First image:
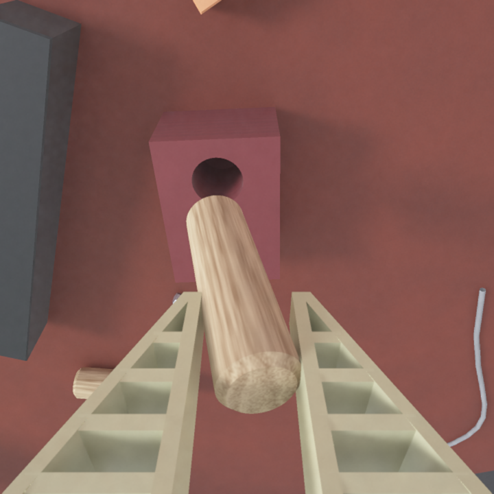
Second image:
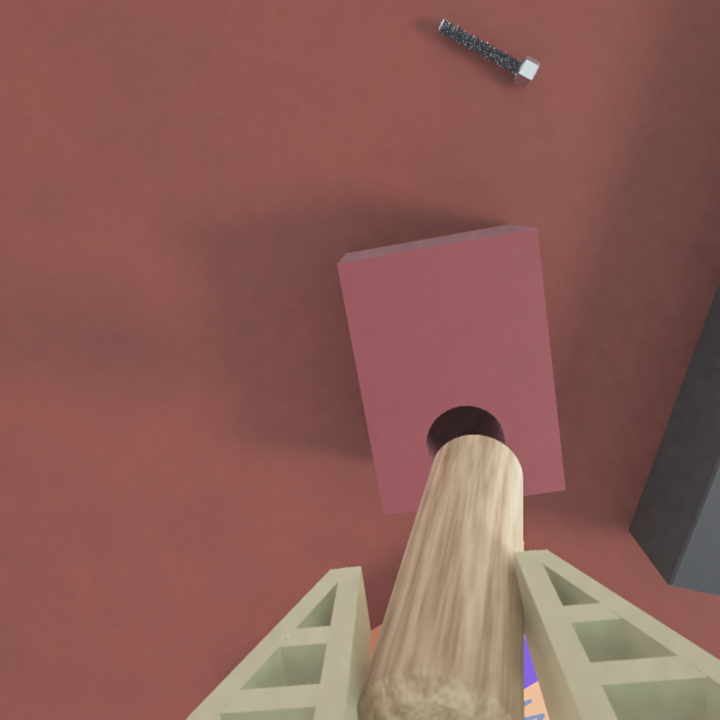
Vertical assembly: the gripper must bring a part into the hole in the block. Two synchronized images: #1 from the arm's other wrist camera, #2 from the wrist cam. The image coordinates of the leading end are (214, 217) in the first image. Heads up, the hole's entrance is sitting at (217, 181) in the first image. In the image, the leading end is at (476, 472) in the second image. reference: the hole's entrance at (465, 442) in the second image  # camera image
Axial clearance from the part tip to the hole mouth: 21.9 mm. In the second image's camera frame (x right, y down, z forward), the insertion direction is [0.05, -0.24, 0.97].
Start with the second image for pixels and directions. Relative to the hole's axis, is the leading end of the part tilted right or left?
Right
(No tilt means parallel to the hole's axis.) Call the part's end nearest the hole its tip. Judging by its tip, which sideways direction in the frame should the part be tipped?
Left
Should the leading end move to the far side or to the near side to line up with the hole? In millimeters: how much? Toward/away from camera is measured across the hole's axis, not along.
Far side, 2.1 mm
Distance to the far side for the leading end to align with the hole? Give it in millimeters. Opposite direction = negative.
2.1
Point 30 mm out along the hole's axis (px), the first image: (212, 225)
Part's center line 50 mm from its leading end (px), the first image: (244, 325)
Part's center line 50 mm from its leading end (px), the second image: (451, 637)
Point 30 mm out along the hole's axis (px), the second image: (483, 499)
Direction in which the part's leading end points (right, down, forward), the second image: [0.25, -0.27, 0.93]
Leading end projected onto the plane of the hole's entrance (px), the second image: (464, 434)
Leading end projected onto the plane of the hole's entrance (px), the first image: (218, 186)
